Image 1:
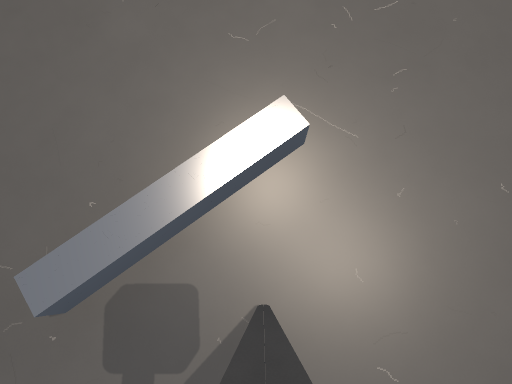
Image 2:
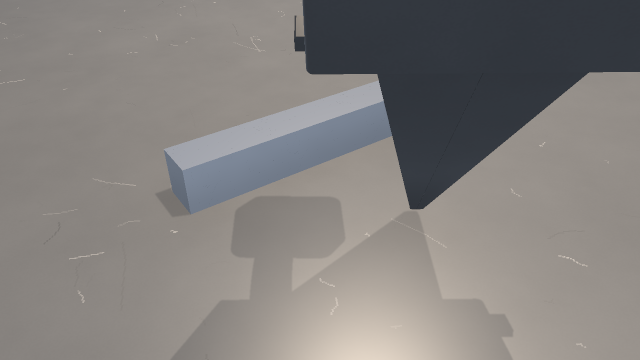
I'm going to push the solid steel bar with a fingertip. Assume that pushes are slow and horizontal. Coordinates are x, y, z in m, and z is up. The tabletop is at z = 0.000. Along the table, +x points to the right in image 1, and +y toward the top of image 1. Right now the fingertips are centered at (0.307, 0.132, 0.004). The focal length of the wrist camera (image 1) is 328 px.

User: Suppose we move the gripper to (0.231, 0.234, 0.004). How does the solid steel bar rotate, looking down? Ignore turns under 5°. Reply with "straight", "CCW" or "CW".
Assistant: CCW
